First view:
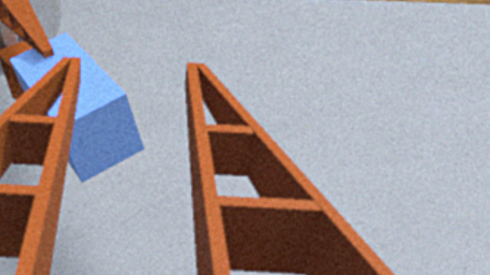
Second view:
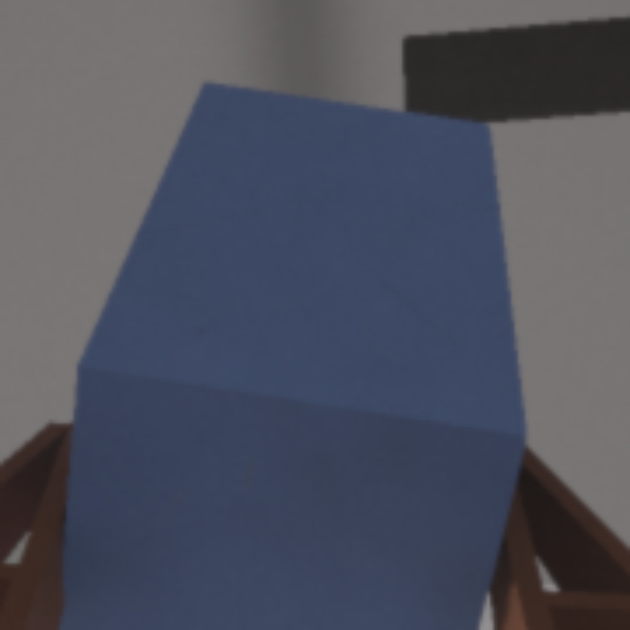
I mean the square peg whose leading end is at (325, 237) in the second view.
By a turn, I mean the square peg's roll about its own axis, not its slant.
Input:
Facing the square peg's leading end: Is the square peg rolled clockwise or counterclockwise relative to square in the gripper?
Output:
counterclockwise
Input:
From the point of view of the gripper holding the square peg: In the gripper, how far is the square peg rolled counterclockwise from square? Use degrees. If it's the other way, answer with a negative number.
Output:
-5.4
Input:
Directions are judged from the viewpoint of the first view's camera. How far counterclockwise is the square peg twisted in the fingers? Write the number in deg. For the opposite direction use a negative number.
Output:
5.4
